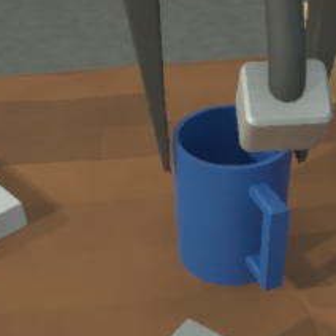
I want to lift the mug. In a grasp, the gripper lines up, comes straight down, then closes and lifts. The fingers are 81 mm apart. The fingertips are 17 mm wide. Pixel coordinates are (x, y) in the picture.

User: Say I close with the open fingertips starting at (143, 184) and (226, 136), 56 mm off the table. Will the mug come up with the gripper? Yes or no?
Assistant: No
